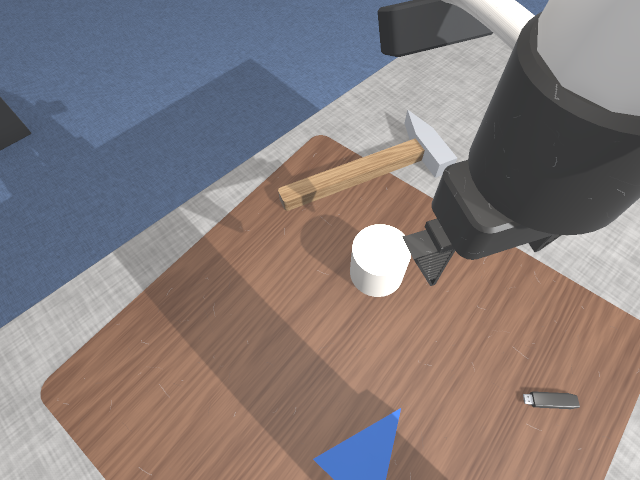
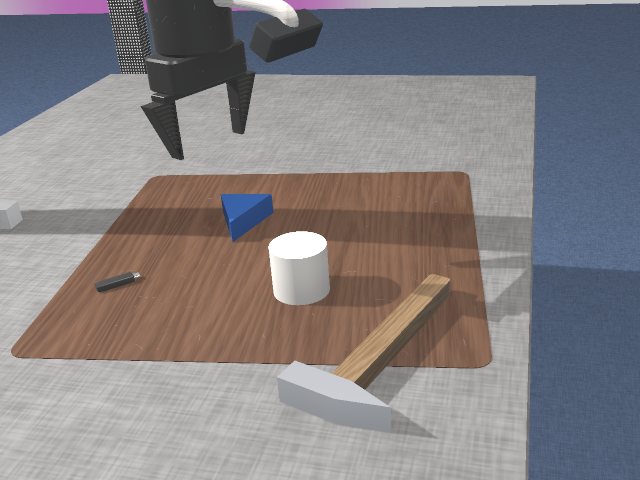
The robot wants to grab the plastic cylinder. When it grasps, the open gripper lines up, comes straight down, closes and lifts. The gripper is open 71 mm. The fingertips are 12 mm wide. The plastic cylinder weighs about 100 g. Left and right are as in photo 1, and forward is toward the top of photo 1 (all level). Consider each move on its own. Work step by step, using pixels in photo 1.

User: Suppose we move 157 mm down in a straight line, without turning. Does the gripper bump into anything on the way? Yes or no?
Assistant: Path of the gripper's tip: (481, 260) to (429, 332)
Height above the table: 144 mm to -13 mm
After 145 mm, a finger hits the table at (463, 311).
Answer: Yes

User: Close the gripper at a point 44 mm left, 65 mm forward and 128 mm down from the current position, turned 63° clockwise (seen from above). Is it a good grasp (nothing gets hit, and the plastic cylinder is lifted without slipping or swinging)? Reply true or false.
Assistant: Open fingertips: (356, 240) and (410, 283)
Their height above the table: 16 mm
Way in: clear.
The fingers overlap it by 34 mm from their tips.
Width at the pads: 53 mm
Once gripped, the pads press on it head-on.
Weight: about 100 g
Center of mass: (378, 261), 7 mm horizontally from the middle of where it's gripped
The pads can hold that.
Answer: true

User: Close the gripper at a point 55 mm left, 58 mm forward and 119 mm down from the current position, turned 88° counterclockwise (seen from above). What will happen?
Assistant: Open fingertips: (361, 233) and (386, 295)
Their height above the table: 25 mm
Way in: clear.
The fingers overlap it by 25 mm from their tips.
Width at the pads: 53 mm
Once gripped, the pads press on it head-on.
Weight: about 100 g
Center of mass: (378, 261), 6 mm horizontally from the middle of where it's gripped
The pads can hold that.
Answer: It's held firmly, and lifts cleanly.
